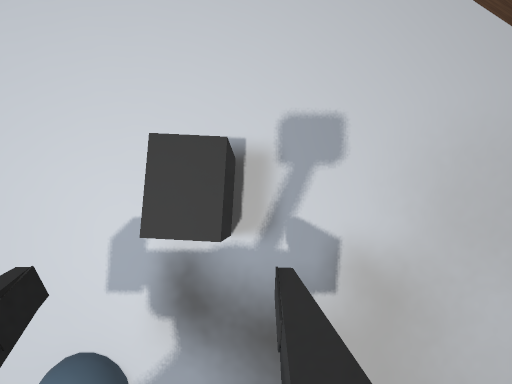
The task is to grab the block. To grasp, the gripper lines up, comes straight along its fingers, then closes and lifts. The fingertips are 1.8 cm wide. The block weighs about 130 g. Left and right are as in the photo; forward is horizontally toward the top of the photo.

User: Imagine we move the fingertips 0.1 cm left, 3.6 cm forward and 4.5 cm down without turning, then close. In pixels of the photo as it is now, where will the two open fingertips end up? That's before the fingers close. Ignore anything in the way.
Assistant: (101, 201) and (267, 201)

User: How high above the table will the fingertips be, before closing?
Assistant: 4.1 cm

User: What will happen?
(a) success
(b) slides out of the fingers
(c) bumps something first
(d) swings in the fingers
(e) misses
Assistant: a

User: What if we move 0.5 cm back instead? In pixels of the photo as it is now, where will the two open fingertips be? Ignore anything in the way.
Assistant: (41, 292) and (275, 292)

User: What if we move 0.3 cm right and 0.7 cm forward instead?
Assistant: (50, 264) and (282, 265)
